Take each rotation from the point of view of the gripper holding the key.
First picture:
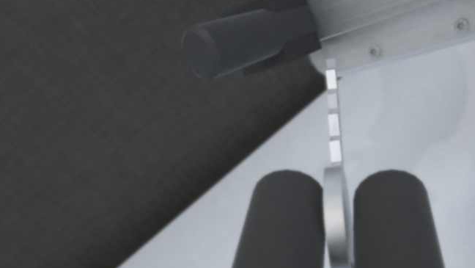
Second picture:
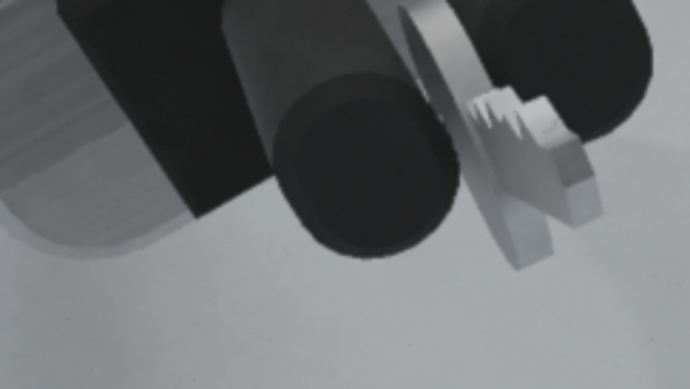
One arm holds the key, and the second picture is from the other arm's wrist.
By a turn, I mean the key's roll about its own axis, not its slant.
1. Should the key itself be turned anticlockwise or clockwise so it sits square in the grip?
clockwise

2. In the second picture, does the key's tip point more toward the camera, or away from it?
toward
